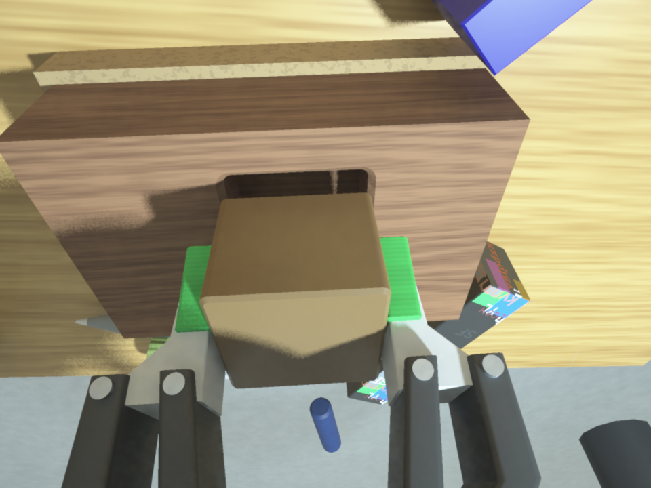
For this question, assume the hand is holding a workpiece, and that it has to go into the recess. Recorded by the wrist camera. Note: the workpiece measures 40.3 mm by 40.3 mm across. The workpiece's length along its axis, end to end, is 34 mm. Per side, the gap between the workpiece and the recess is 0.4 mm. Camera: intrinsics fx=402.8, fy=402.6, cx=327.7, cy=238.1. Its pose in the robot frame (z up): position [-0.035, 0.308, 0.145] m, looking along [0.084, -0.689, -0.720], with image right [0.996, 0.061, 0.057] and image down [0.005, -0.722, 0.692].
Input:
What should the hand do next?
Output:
It's lined up and straight, so push it straight in.

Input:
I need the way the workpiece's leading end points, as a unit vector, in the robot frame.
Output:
[0.00, 0.00, -1.00]

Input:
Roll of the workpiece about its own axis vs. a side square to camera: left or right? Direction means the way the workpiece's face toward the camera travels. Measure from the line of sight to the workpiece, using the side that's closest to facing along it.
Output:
left

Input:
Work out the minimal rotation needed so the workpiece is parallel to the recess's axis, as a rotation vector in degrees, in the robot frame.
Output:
[0, 0, 0]

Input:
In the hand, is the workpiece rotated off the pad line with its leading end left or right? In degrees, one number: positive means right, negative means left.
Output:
0

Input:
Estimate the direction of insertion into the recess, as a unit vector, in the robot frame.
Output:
[0.00, 0.00, -1.00]

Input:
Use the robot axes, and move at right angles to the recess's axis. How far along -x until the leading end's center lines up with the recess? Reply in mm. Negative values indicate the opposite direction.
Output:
0.0

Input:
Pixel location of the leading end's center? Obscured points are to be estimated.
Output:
[300, 246]

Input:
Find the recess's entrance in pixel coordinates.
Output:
[300, 230]

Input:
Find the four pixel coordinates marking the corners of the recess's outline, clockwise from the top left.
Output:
[221, 179], [369, 172], [363, 270], [244, 277]

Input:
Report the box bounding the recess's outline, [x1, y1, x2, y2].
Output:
[221, 172, 369, 277]

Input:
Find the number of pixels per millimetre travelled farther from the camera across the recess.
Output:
2.3

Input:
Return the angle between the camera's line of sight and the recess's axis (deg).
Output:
43 degrees

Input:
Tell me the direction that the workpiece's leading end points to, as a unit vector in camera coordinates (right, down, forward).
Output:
[-0.05, -0.69, 0.72]

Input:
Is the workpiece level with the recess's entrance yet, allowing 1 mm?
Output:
no

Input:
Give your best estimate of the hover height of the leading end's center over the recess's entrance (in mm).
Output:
7.0 mm

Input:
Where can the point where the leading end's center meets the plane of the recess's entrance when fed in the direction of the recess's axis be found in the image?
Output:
[300, 231]
